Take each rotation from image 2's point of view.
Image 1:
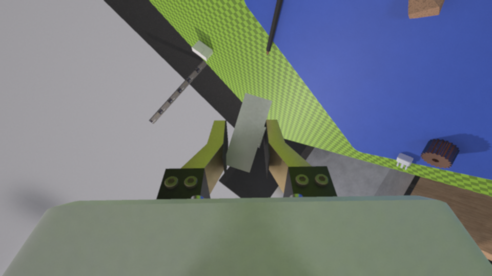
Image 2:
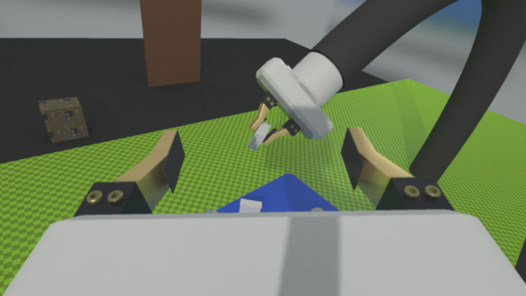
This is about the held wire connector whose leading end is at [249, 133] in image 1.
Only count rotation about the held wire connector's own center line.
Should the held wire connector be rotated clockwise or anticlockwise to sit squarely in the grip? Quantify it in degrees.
Clockwise, 18°
